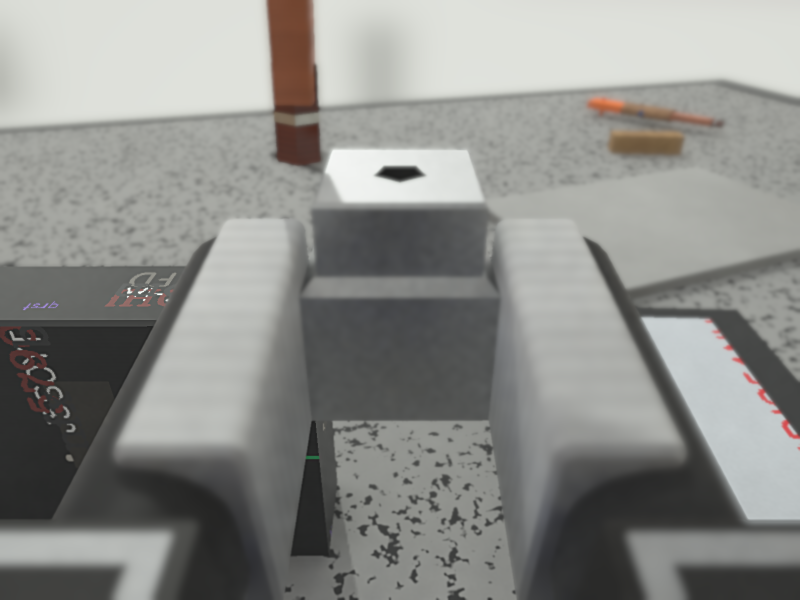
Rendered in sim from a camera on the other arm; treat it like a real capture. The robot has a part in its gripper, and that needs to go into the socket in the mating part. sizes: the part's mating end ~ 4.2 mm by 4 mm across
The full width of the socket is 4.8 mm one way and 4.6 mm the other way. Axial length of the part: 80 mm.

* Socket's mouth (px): (399, 173)
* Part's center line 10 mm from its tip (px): (293, 49)
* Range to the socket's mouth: 5.6 cm
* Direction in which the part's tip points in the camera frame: [-0.03, 0.87, 0.49]
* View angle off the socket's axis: 70.6°
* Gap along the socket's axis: 0.4 mm
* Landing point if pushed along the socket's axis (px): (300, 164)
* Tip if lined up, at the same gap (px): (399, 169)
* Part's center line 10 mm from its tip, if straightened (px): (289, 49)
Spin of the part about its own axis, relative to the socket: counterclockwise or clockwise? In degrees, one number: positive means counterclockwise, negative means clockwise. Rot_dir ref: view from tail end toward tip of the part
+4.0
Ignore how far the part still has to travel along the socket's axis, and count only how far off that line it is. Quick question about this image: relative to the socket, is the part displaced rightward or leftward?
It's displaced leftward.
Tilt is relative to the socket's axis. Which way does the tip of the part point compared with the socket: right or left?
Left
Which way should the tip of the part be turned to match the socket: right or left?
Right
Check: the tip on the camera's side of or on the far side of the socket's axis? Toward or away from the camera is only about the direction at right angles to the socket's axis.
Far side
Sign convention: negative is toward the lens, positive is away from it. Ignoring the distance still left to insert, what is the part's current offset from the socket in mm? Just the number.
3.4
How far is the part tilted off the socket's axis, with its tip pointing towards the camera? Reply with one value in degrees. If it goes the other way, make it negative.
+2.4
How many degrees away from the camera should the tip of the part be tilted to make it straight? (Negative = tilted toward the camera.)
2.4°
